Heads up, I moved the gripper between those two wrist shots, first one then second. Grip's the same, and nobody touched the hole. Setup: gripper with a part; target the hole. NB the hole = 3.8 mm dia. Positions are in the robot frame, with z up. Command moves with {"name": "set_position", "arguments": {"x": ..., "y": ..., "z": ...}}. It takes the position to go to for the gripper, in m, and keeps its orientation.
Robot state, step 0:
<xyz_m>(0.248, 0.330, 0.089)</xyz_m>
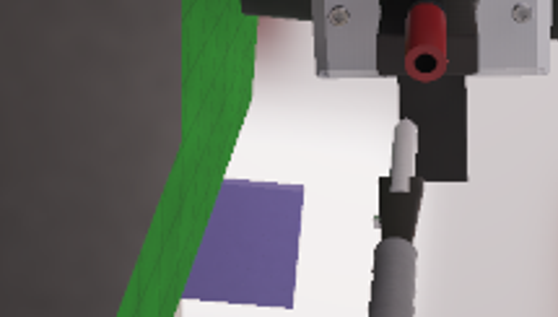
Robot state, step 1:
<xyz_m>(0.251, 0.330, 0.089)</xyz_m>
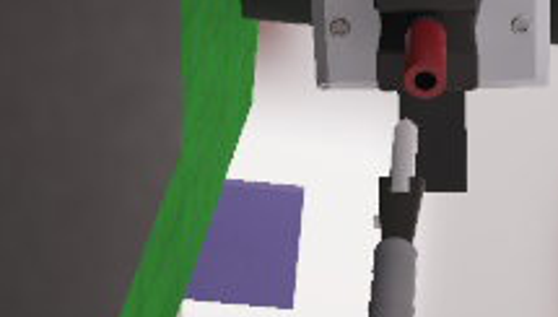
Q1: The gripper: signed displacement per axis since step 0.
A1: (0.003, 0.000, 0.000)
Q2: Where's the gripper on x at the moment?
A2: 0.251
